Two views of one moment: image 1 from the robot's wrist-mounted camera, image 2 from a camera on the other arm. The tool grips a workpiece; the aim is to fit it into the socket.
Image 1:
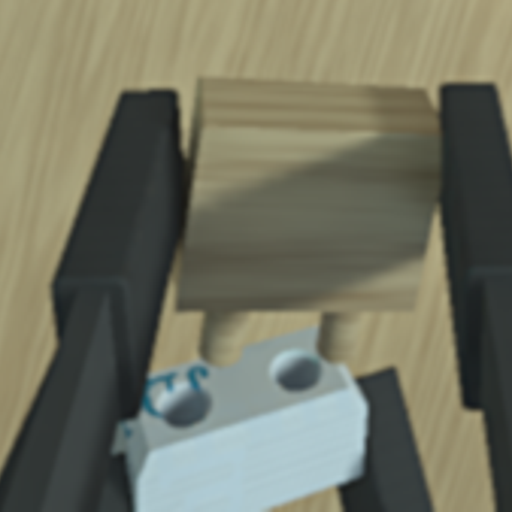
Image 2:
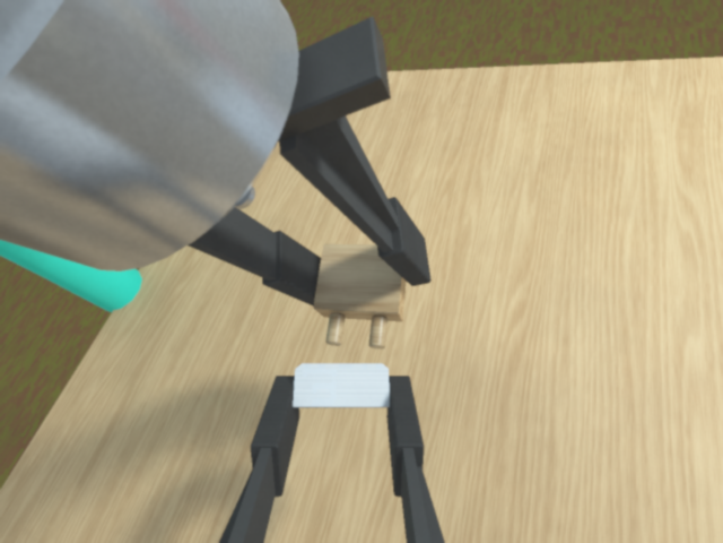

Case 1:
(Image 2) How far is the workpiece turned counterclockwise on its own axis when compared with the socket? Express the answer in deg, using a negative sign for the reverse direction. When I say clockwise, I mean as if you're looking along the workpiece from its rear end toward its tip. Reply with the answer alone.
-13

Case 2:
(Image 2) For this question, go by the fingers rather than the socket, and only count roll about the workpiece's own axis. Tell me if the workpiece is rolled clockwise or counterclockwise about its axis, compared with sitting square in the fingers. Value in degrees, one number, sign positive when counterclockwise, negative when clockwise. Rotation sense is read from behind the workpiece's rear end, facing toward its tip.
11

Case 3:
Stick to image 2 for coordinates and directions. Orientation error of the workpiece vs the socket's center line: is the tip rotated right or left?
left

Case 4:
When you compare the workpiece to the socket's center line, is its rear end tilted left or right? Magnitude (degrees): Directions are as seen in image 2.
7° right

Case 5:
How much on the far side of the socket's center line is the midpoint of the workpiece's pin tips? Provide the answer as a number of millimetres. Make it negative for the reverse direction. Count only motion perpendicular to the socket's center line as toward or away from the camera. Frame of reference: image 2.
-2.9

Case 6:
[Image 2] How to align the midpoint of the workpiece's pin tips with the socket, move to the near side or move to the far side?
far side
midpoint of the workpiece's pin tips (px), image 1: (278, 352)
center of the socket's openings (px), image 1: (241, 387)
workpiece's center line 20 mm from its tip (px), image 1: (298, 240)
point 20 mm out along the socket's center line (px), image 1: (246, 280)
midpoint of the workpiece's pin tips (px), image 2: (354, 346)
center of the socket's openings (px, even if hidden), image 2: (343, 365)
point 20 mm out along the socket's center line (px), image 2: (343, 317)
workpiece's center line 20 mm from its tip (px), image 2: (360, 299)
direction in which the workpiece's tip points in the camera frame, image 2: [-0.11, 0.93, -0.34]
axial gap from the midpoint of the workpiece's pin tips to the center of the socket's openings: 7.5 mm
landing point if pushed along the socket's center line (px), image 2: (354, 364)
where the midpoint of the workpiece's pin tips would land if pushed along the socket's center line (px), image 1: (276, 391)
